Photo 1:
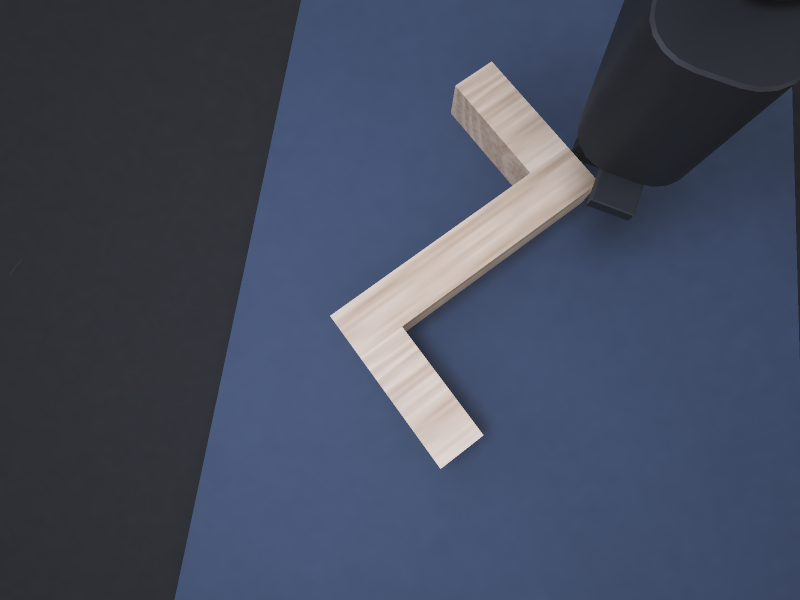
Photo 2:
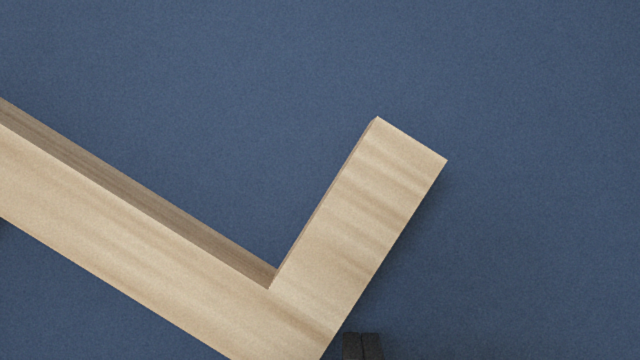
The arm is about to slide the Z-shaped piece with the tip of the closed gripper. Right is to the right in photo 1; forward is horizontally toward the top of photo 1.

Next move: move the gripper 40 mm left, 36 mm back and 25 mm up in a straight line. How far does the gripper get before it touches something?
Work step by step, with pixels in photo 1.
Path of the gripper's tip: (595, 156) to (535, 200)
Height above the table: 13 mm to 38 mm
After 6 mm, a finger hits the Z-shaped piece at (570, 151).
Answer: About 6 mm
